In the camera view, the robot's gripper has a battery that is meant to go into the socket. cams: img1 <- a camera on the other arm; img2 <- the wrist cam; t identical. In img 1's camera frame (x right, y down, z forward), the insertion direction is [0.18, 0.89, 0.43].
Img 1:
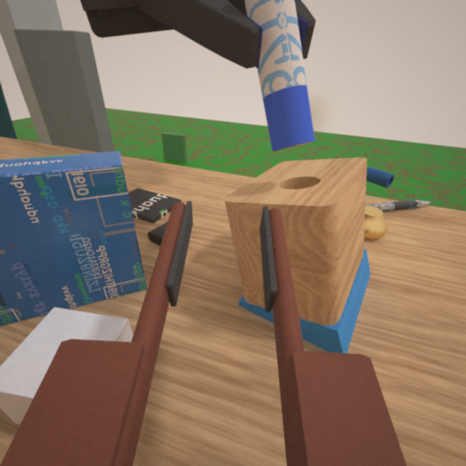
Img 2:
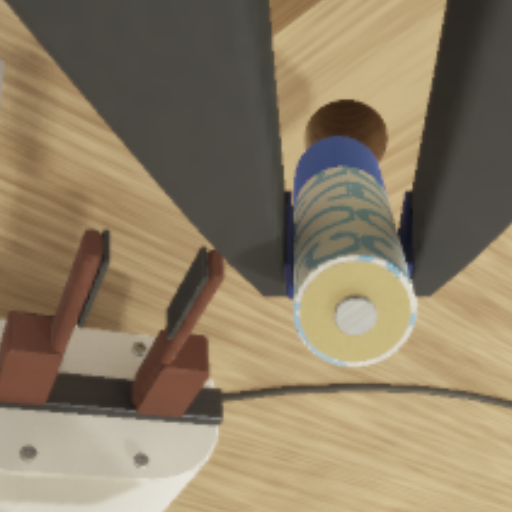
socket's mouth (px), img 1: (299, 182)
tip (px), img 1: (293, 146)
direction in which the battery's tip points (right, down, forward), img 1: [0.22, 0.95, 0.24]
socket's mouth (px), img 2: (345, 139)
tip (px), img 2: (337, 179)
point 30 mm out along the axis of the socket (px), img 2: (348, 209)
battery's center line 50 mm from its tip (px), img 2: (349, 273)
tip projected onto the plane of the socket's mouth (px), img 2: (336, 142)
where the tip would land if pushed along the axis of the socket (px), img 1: (296, 183)
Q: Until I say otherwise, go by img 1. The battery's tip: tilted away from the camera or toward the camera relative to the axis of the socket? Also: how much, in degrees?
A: toward, 10.9°
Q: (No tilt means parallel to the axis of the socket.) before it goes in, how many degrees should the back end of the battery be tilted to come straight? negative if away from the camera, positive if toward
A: +10.9°
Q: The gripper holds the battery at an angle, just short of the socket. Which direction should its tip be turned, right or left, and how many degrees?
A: Left, 5.0 degrees
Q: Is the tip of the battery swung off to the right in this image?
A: Yes.
